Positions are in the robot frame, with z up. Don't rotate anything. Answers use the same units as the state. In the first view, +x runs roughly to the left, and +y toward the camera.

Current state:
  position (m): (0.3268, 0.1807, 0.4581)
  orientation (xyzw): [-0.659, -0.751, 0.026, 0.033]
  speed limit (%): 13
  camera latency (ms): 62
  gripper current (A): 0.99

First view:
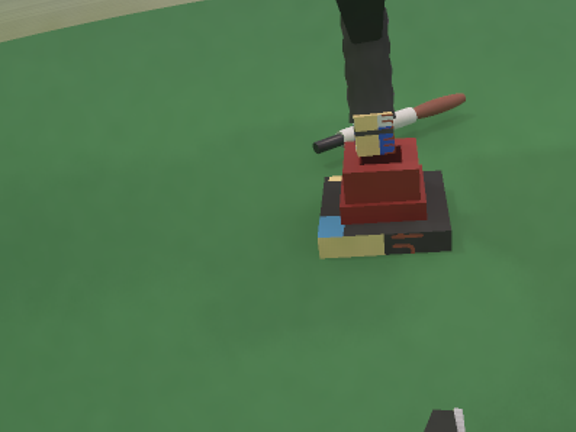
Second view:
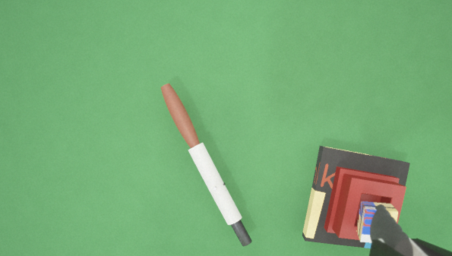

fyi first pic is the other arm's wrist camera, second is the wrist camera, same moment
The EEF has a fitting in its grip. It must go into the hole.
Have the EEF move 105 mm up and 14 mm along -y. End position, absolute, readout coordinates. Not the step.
(0.3268, 0.1667, 0.5631)

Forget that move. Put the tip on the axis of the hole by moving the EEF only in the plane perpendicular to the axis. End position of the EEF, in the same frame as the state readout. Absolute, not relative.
(0.3249, 0.1808, 0.4581)
